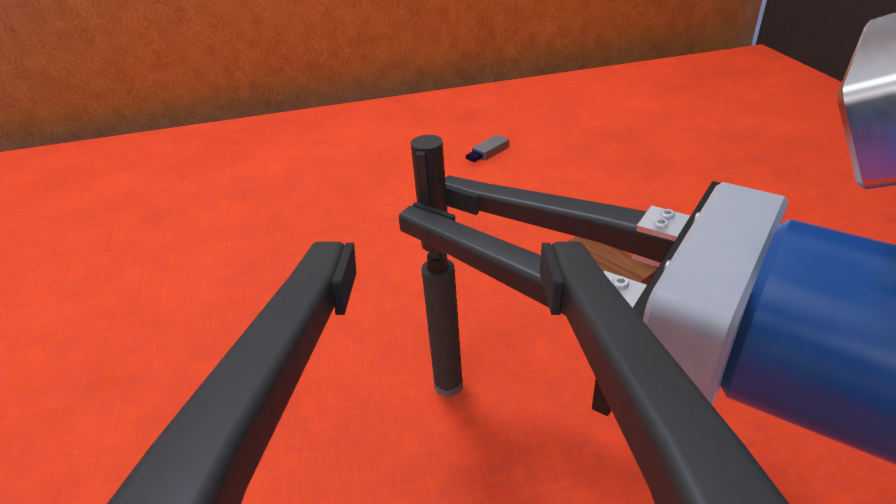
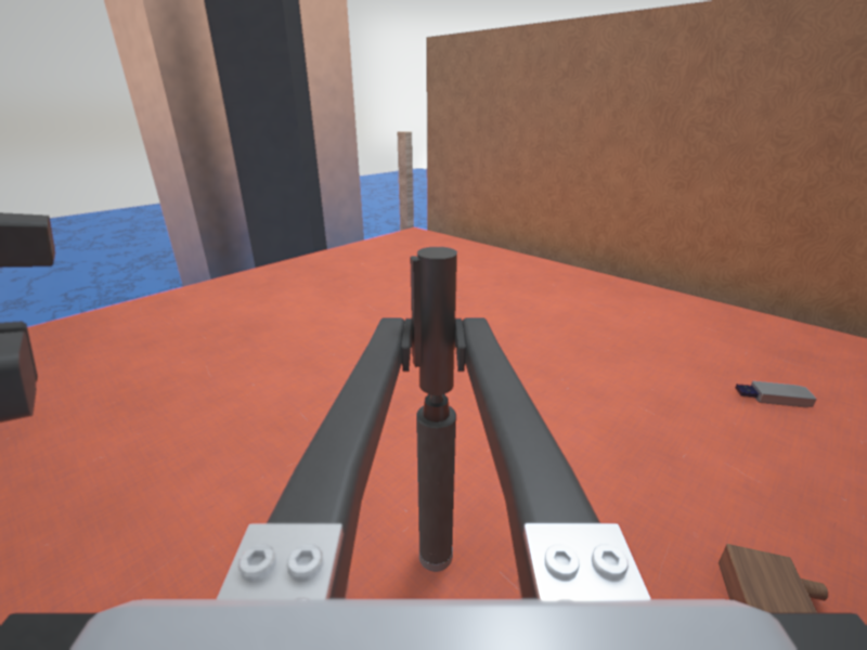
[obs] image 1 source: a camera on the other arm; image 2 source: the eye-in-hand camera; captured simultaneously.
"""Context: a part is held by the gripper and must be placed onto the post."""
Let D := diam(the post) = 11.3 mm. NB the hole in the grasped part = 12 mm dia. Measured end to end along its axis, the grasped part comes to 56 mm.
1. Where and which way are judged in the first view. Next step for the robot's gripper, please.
It's lined up and straight, so push it straight on.
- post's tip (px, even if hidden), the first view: (436, 247)
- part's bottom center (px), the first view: (435, 244)
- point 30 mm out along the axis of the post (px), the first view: (431, 196)
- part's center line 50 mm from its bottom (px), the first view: (427, 154)
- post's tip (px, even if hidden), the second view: (436, 389)
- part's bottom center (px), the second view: (436, 385)
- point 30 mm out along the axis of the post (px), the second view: (436, 324)
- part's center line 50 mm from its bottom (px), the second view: (437, 268)
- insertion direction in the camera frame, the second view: [0.00, 0.89, 0.45]
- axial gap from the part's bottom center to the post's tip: 0.002 m
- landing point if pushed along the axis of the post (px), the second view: (436, 389)
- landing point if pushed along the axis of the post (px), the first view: (436, 247)
